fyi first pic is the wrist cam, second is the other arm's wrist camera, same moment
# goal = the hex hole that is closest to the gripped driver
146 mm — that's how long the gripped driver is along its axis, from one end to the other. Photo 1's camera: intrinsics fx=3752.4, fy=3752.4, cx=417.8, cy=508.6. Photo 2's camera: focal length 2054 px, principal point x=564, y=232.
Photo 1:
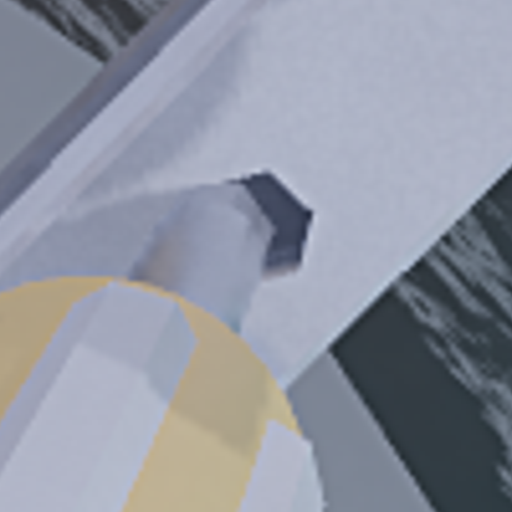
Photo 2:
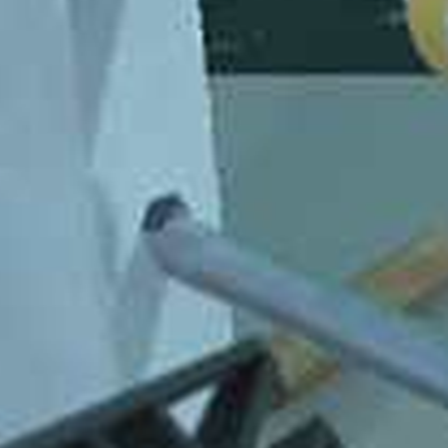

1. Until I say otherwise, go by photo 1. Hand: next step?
Turn the gripped driver 10° anticlockwise, as seen from its tail end. Move the gripped driver 0.25 cm to the right and 0.08 cm toward the bottom of the picture. Then guide it straight in.
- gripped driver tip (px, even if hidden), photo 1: x=218, y=232
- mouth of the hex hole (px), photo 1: x=253, y=229
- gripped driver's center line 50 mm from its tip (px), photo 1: x=142, y=387
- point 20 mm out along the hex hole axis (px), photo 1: x=236, y=290
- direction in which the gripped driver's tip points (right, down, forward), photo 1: [0.05, -0.27, 0.96]
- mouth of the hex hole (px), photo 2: x=165, y=223
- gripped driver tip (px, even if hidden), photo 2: x=174, y=244
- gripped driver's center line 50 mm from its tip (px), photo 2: x=420, y=358
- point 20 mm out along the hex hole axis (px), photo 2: x=259, y=262
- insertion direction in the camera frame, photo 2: [-0.76, -0.27, 0.59]
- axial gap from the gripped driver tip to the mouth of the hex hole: 0.45 cm
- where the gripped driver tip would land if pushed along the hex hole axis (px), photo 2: x=153, y=236
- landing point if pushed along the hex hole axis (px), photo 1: x=222, y=219
